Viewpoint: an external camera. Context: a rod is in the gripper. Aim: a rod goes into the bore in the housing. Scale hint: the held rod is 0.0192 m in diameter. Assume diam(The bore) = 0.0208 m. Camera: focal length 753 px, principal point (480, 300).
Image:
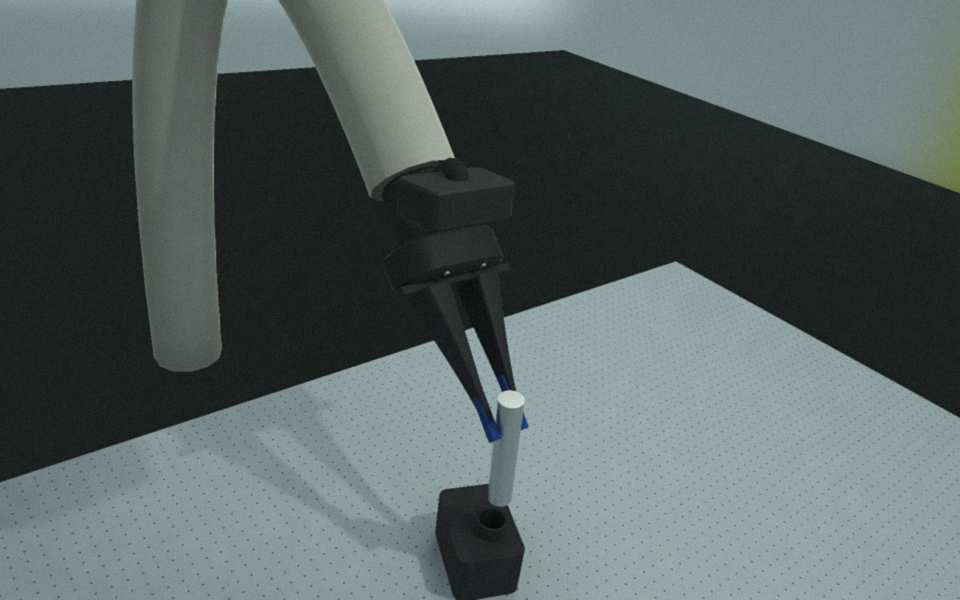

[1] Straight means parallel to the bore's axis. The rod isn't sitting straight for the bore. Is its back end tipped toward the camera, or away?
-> Toward

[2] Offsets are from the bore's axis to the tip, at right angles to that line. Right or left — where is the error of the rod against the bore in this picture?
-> Right

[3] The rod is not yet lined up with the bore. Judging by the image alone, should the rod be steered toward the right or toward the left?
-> Toward the left

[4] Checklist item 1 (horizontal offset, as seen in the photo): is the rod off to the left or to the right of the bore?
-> Right

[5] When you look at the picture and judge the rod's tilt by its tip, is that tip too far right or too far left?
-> The tip is too far right.

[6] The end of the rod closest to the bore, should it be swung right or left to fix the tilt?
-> It should be swung left.

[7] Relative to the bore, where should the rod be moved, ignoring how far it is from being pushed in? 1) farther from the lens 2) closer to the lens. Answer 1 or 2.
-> 1
